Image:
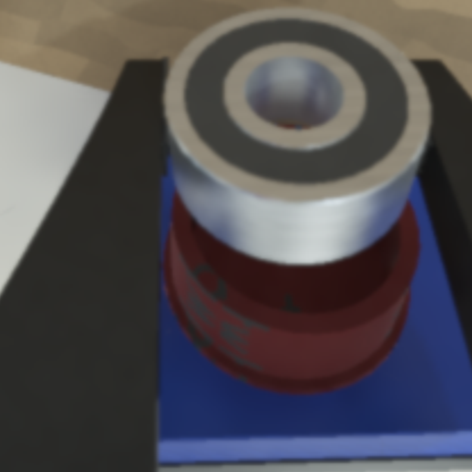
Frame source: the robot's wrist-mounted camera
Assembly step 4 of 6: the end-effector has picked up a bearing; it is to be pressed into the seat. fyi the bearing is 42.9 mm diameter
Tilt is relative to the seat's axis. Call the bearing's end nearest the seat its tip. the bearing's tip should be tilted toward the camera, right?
yes
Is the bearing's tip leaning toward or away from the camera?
It's leaning away from the camera.
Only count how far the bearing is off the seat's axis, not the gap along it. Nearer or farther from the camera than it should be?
nearer
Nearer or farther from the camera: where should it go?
farther
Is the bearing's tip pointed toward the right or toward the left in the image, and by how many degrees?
Toward the right, 2°
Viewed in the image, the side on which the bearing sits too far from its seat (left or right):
Left
